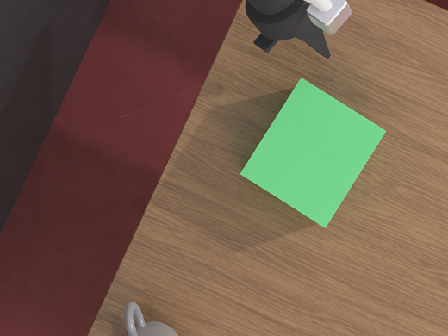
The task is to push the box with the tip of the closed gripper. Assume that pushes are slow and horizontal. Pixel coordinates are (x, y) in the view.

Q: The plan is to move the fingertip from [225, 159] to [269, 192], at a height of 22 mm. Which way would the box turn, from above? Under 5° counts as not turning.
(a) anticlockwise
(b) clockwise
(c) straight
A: a
